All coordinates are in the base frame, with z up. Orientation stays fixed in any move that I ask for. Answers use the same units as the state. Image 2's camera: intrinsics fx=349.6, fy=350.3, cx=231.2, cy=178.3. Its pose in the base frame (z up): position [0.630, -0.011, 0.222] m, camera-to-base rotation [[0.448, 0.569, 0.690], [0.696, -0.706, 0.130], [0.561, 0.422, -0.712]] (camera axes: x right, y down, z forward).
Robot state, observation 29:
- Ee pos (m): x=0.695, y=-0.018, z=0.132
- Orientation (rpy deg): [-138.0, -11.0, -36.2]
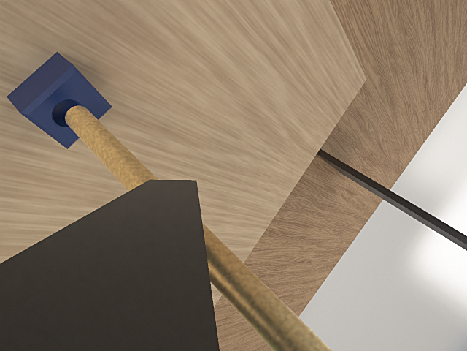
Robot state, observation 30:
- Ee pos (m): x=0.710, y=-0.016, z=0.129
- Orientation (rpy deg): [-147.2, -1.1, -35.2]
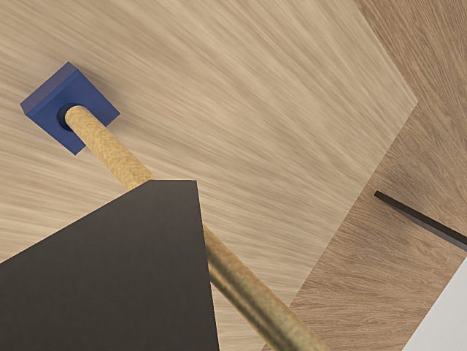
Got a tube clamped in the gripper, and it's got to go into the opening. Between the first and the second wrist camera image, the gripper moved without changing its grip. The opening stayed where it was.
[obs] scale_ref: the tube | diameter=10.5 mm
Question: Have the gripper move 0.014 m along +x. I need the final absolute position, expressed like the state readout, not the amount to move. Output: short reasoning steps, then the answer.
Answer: Now at x=0.710, y=-0.016, z=0.129
Move by x=0.014, y=0.000, z=0.000
x: 0.710 + 0.014 = 0.724
y: -0.016 + 0.000 = -0.016
z: 0.129 + 0.000 = 0.129
=> x=0.724, y=-0.016, z=0.129

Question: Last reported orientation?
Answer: [-147.2, -1.1, -35.2]

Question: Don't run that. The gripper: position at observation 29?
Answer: x=0.695, y=-0.018, z=0.132

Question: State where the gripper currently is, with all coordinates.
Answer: x=0.710, y=-0.016, z=0.129
